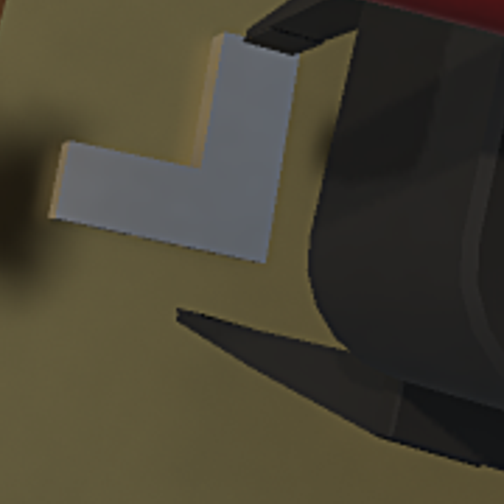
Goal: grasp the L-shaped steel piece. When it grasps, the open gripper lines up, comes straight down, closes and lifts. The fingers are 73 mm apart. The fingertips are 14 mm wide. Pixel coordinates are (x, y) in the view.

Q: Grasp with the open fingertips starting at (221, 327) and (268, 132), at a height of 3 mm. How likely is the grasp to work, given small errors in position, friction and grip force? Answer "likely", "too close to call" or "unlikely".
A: unlikely
